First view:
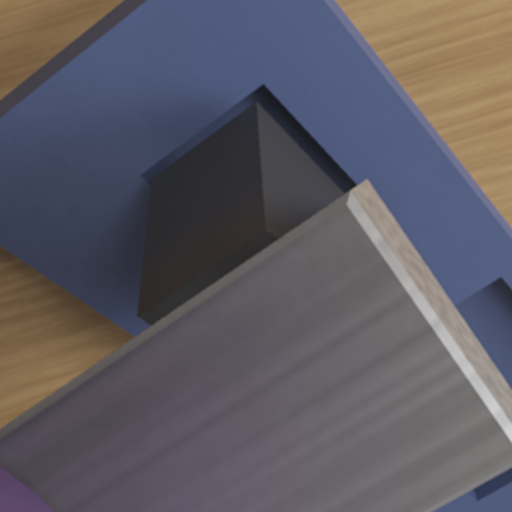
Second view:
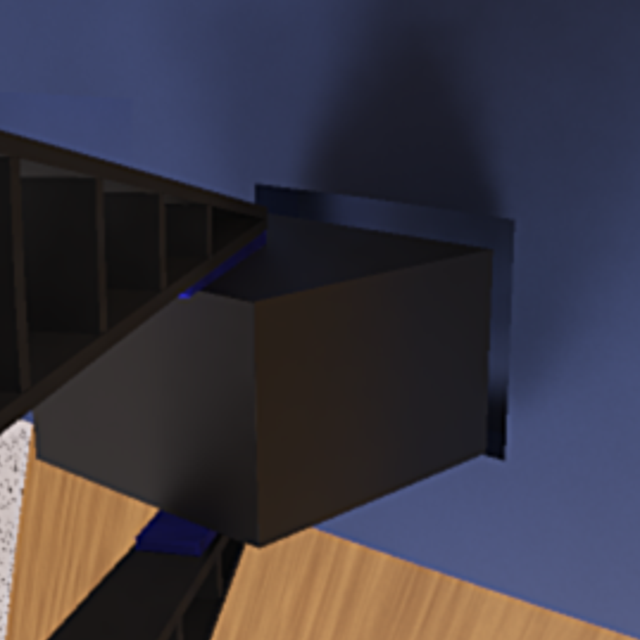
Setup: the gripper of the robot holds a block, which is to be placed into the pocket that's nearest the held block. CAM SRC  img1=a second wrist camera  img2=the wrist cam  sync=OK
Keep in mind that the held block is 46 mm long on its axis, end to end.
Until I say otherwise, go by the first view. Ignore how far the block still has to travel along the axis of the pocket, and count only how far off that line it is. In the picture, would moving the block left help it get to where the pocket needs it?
No
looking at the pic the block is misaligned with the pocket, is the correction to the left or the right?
to the right
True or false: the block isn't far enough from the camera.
True
